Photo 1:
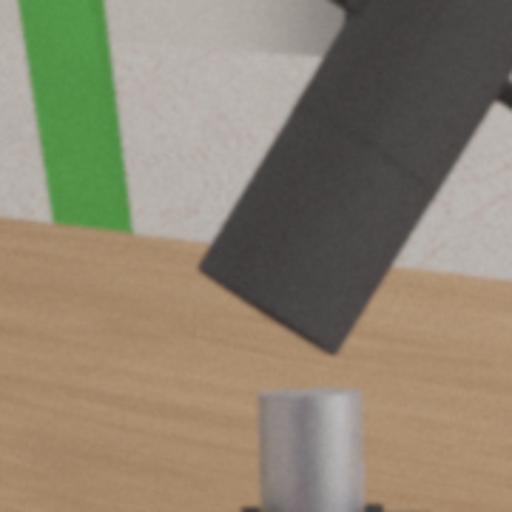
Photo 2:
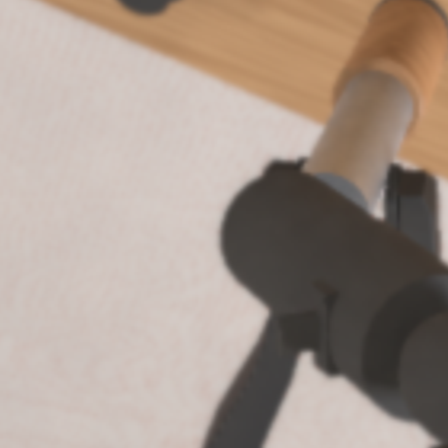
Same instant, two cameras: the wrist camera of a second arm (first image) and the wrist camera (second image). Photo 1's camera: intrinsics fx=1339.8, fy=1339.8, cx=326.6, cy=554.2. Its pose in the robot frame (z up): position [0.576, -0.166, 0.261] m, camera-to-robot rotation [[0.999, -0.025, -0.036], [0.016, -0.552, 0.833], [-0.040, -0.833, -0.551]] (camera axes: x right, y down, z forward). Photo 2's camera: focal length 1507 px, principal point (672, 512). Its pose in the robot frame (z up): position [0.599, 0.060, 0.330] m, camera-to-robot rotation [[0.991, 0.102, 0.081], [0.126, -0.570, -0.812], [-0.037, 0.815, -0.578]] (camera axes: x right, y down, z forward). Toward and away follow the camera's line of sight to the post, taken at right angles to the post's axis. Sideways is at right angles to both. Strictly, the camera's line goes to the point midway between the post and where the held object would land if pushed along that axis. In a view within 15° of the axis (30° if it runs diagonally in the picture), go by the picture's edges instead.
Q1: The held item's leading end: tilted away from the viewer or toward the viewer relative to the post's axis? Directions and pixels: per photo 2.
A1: away

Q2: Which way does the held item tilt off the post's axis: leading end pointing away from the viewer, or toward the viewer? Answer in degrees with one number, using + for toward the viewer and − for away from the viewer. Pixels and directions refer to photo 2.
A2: -19

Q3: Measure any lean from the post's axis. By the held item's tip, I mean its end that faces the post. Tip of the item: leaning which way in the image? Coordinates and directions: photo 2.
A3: Left

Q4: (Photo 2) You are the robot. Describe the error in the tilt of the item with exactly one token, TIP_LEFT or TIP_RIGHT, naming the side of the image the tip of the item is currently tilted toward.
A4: TIP_LEFT

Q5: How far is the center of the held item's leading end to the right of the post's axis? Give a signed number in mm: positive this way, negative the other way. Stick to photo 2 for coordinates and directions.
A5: -3.3

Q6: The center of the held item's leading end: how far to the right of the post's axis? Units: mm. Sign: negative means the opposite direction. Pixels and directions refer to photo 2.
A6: -3.3
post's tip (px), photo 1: (309, 392)
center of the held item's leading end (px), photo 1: (265, 314)
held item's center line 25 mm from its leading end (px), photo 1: (421, 59)
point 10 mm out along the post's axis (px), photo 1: (306, 275)
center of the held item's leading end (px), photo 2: (282, 233)
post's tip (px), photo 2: (328, 212)
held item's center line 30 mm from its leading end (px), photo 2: (410, 332)
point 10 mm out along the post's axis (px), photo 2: (312, 247)
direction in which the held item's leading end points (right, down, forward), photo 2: [-0.57, -0.43, 0.69]
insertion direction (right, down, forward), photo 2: [-0.03, -0.53, 0.85]
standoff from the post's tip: 6.8 mm
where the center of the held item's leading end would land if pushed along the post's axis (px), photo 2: (294, 210)
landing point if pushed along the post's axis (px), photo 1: (267, 393)

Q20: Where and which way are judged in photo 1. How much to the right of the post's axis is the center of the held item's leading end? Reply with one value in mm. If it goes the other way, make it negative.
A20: -3.6

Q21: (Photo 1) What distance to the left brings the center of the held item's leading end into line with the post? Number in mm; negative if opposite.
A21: -3.6
